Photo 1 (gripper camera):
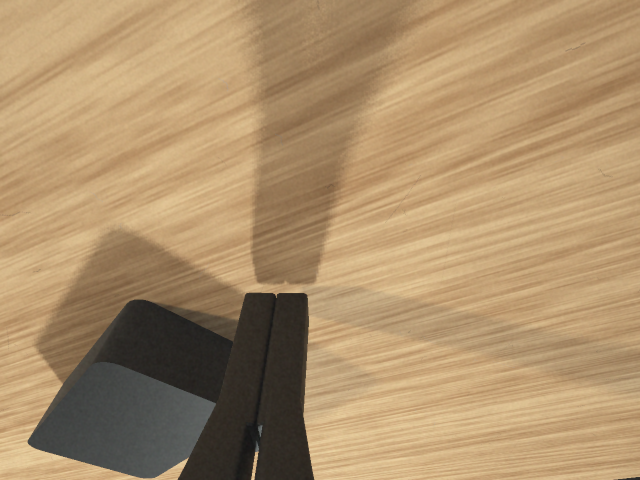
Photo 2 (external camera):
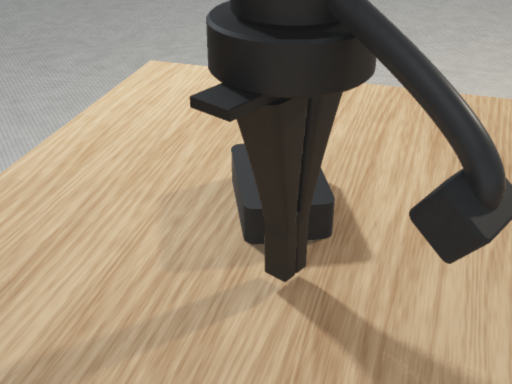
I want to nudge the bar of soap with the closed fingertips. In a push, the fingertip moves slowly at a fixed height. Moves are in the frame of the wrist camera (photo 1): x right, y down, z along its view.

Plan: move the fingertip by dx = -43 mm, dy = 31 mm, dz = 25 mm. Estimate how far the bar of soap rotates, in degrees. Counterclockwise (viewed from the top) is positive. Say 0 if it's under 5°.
0
